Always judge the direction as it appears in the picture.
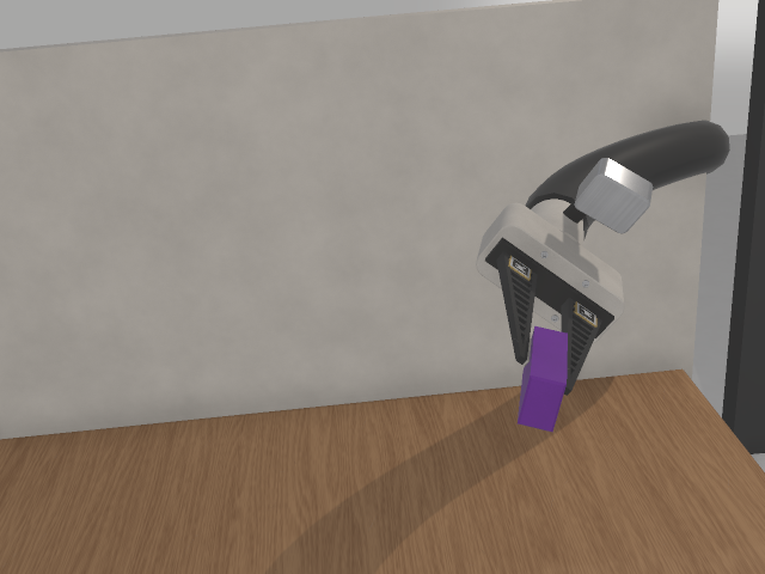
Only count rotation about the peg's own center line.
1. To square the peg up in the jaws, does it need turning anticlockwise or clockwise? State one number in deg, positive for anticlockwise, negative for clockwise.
-24.4
